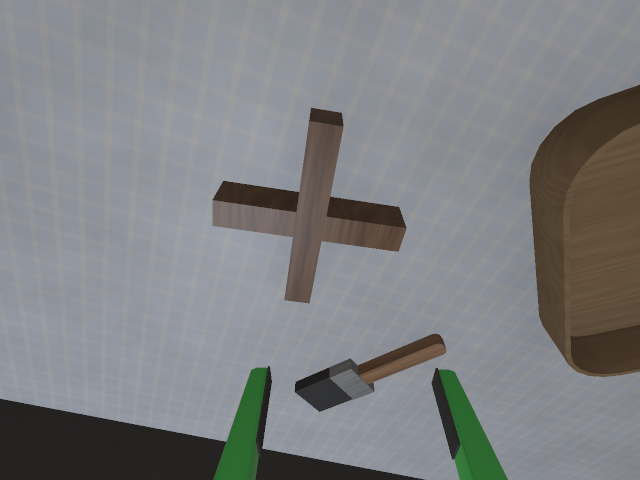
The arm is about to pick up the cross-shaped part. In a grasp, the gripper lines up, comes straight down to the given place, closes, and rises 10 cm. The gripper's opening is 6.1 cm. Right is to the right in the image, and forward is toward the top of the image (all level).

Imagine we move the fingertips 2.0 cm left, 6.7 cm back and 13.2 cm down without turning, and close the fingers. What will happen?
It's held firmly, and lifts cleanly.

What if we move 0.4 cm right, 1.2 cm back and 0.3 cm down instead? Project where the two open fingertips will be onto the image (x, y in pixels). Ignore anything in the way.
(284, 385) and (436, 387)

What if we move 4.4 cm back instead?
(278, 434) and (415, 436)

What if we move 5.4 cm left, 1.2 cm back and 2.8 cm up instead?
(99, 468) and (283, 471)
